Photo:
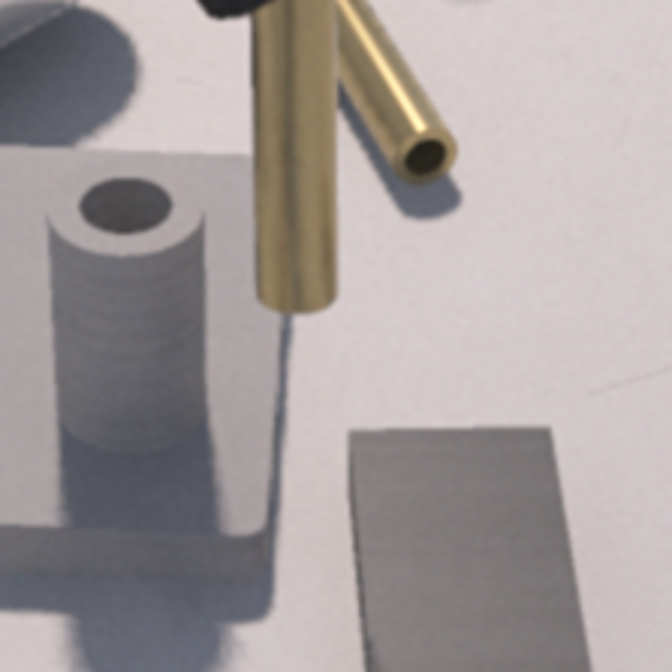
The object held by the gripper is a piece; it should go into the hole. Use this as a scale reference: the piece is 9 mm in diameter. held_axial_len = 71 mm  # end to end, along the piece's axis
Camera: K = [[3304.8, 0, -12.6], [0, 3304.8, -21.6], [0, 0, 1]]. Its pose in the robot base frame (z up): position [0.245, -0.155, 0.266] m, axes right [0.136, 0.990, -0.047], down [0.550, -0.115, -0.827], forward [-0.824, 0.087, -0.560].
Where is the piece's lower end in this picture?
(297, 292)
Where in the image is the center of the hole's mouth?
(125, 205)
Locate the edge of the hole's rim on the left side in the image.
(78, 206)
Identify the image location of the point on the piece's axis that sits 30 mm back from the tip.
(293, 50)
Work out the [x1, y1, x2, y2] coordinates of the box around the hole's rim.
[78, 177, 172, 234]
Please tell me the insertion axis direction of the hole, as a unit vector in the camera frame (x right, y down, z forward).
[0.05, 0.83, 0.56]
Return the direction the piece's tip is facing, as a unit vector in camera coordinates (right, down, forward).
[0.06, 0.88, 0.47]
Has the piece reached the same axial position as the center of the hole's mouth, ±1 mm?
yes
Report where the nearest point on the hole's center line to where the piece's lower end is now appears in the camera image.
(125, 201)
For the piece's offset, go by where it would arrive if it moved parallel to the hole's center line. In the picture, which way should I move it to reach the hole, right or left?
left
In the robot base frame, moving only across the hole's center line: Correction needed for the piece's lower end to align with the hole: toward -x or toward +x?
-x
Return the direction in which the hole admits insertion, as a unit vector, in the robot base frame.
[0.00, 0.00, -1.00]
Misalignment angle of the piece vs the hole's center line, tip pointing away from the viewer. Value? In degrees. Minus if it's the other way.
-6
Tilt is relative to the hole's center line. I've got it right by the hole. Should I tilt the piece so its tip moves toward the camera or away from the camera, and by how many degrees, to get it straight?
Tip away from the camera, 6°
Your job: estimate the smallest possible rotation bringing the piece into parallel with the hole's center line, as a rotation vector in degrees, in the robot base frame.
[0, 6, 0]
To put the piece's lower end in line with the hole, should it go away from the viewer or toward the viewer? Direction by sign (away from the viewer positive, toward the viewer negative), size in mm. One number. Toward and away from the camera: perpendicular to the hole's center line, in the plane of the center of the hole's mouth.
16.1
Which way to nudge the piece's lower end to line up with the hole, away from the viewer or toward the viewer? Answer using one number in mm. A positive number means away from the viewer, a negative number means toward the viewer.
16.1
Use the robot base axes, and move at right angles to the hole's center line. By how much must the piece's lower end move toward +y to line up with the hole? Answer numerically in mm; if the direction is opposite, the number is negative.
-15.5
